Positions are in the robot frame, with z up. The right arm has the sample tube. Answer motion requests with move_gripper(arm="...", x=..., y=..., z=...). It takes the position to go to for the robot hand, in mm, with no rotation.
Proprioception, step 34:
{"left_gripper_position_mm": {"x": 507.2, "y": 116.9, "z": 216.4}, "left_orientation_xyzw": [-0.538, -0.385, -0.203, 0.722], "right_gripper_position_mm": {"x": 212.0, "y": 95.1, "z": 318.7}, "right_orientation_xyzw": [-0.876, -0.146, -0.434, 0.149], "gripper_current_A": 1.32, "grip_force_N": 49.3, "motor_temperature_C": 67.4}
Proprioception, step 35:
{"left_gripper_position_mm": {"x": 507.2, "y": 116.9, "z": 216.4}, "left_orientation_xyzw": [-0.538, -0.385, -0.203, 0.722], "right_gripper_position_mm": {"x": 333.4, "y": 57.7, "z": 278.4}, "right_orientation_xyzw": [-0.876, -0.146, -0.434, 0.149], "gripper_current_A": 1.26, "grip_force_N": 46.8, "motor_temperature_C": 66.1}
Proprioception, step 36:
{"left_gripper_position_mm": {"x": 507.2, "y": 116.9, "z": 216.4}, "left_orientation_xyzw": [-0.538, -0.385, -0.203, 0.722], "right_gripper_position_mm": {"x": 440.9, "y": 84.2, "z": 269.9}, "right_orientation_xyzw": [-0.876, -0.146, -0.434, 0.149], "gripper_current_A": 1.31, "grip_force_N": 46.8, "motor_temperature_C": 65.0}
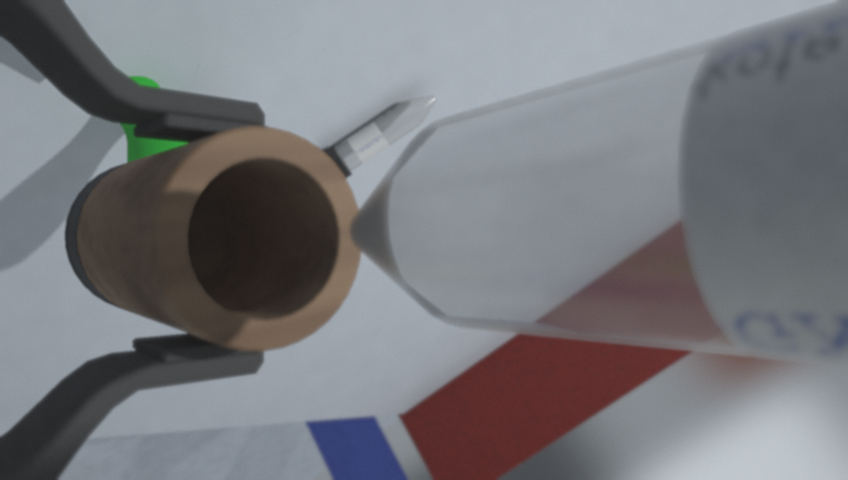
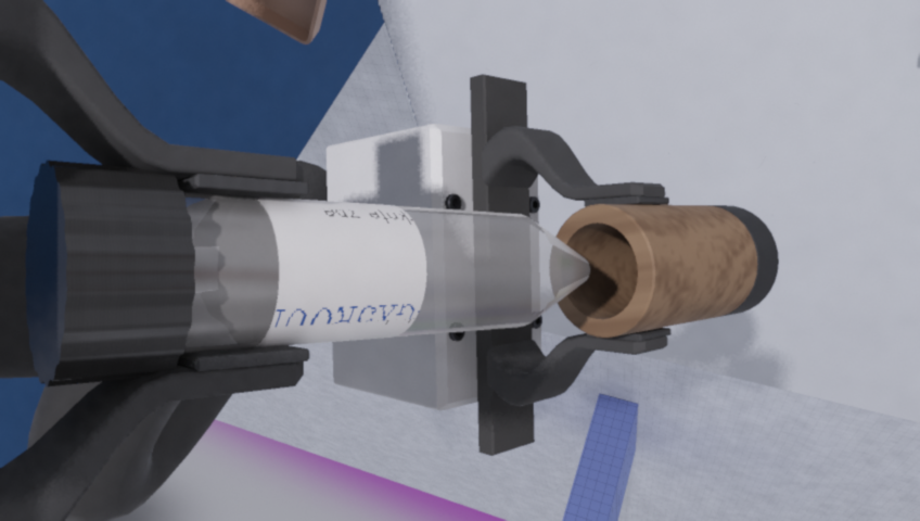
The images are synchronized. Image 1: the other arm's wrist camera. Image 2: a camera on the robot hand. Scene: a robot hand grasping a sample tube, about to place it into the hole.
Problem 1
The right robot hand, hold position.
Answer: move_gripper(arm="right", x=440.9, y=84.2, z=269.9)
